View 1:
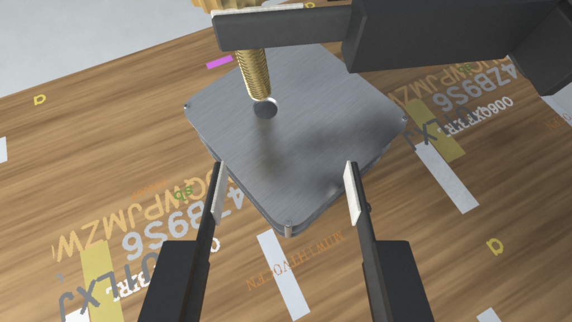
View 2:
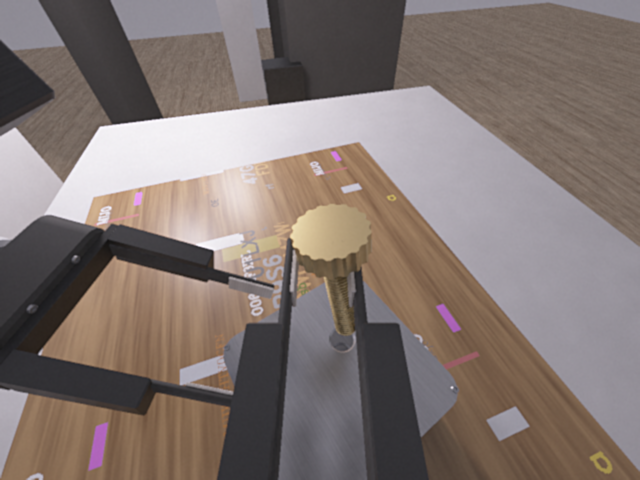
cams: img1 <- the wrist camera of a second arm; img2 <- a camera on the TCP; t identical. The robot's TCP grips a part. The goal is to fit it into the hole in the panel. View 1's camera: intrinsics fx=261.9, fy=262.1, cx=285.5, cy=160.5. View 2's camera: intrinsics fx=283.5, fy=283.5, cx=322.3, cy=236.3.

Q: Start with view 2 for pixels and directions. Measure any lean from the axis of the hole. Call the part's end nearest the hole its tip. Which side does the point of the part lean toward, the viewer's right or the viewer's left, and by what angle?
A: The viewer's right, 6°
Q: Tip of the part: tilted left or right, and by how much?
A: Right by 6°
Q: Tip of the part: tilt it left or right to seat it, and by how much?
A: Left by 6°
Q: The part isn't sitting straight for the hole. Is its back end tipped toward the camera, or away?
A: Away
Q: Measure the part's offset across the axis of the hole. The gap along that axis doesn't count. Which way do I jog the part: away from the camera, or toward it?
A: toward
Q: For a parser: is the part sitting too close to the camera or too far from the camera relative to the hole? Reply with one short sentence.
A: It is too far from the camera.
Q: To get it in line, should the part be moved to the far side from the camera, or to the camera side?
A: To the camera side, 3 mm.
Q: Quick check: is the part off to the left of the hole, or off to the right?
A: It's off to the right.
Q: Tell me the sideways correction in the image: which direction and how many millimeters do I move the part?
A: Left, 2 mm
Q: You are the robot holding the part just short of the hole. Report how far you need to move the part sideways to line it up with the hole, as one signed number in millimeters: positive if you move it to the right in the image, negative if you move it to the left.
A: -2 mm
